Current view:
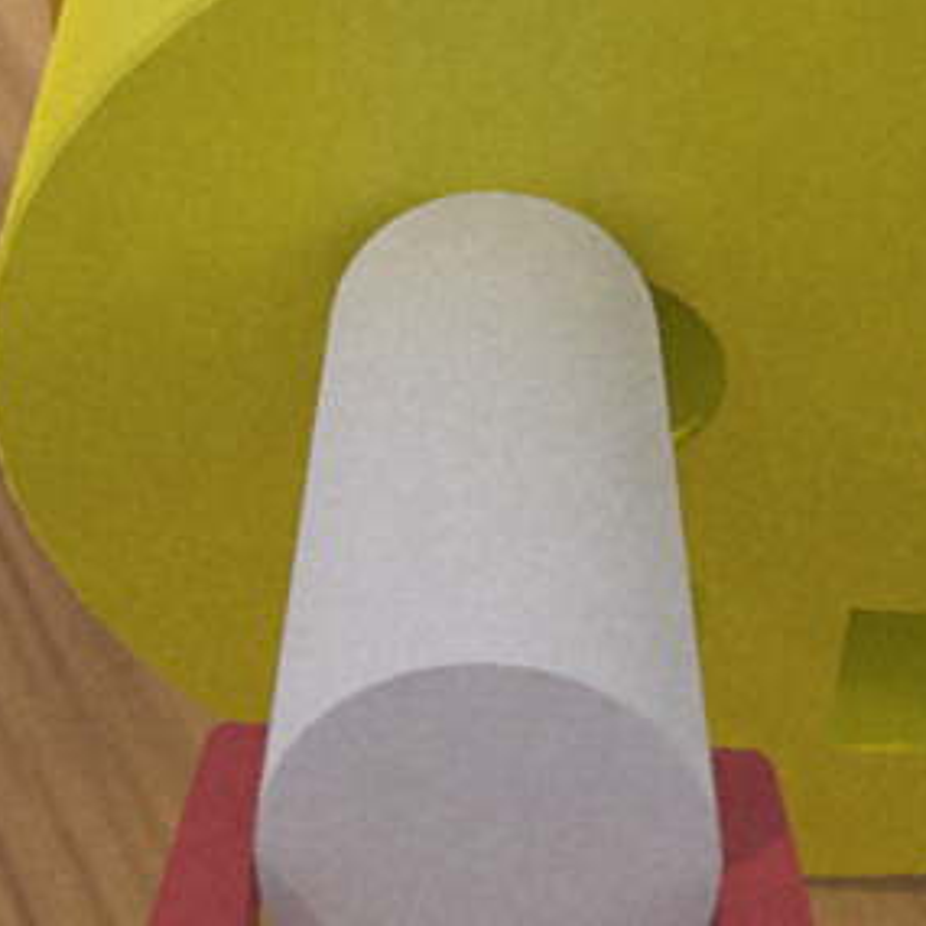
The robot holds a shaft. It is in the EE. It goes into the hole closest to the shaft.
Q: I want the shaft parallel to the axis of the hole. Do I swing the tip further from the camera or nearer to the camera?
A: Nearer

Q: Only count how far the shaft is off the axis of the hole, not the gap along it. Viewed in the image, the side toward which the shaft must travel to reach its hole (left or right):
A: Right

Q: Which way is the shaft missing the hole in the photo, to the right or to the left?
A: It's missing it to the left.

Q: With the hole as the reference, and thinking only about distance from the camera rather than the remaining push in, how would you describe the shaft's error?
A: Closer to the camera than the target
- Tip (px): (493, 339)
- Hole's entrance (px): (553, 375)
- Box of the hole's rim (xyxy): [381, 262, 727, 478]
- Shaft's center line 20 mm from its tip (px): (490, 528)
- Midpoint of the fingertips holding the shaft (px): (488, 753)
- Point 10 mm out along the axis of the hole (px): (552, 498)
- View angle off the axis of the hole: 54°
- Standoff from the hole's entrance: 4.1 mm
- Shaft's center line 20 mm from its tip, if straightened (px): (485, 613)
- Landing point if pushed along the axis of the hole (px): (494, 291)
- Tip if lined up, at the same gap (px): (553, 423)
